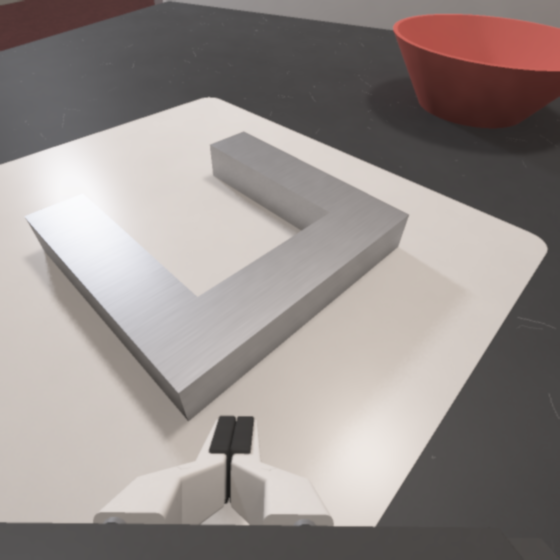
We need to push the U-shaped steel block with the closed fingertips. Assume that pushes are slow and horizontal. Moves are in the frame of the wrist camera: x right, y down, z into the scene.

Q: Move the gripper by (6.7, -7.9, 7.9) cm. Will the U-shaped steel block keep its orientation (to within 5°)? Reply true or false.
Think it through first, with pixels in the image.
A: The push goes from (236, 439) to (381, 225).
In the image, it goes mostly up.
The center of mass is at (239, 243).
The push's line passes right of the center of mass.
Pushing up, right of the center of mass, turns it counterclockwise.
Answer: false
